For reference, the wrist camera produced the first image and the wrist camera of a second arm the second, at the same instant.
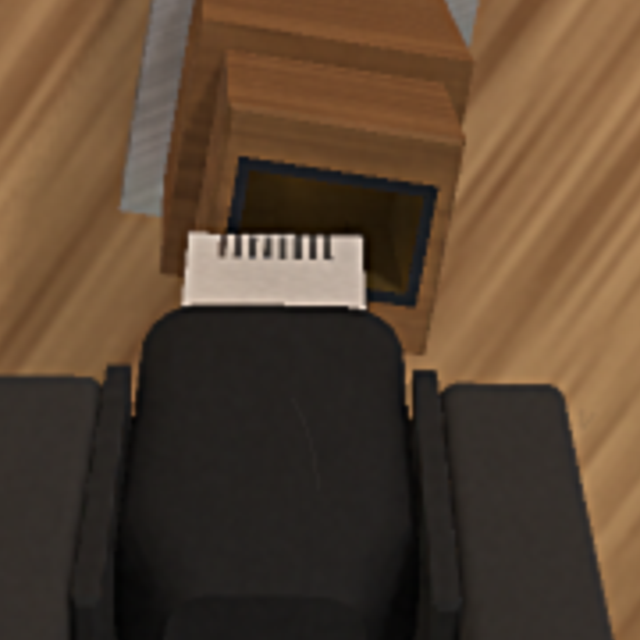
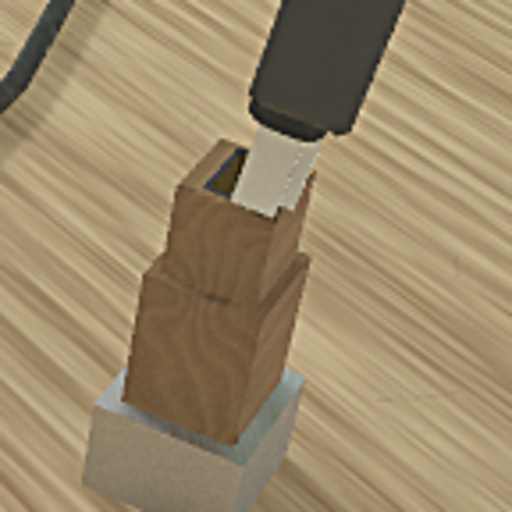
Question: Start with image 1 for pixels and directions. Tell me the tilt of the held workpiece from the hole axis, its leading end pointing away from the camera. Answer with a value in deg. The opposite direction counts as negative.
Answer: -7
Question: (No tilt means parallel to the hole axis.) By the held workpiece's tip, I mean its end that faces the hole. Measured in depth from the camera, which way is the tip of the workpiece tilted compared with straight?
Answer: Toward the camera
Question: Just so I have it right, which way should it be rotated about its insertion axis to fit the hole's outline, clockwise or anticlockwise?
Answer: Clockwise
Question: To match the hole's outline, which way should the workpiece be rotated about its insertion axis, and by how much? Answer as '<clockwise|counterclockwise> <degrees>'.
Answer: clockwise 9
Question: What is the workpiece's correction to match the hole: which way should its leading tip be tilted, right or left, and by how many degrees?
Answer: Left, 4 degrees
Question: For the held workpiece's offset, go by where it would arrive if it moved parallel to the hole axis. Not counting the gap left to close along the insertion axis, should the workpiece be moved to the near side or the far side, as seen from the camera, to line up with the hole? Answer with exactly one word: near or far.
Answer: near
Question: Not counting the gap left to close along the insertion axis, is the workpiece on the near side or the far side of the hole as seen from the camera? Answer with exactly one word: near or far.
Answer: far
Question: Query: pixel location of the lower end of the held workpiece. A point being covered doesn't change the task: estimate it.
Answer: (274, 277)
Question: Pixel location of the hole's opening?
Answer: (328, 232)
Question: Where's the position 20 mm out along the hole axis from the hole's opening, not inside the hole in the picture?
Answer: (346, 331)
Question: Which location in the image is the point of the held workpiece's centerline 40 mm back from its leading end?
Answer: (266, 612)
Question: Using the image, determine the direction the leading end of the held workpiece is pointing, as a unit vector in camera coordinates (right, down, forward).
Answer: [-0.03, -0.34, 0.94]
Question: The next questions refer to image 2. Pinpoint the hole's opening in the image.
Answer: (247, 177)
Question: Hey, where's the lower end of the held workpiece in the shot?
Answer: (261, 189)
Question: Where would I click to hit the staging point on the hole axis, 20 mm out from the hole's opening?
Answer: (272, 57)
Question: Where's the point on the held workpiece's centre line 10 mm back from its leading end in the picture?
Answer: (282, 134)
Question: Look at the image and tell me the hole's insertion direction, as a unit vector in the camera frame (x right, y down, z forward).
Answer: [-0.10, 0.76, 0.65]
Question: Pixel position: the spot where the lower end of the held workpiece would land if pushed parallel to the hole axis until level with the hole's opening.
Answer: (260, 194)
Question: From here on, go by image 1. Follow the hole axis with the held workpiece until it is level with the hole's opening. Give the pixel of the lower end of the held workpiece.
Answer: (274, 273)
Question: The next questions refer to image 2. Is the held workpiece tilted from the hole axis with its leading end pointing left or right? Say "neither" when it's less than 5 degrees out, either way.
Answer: Left
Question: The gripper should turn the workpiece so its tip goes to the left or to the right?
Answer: So the tip goes to the right.
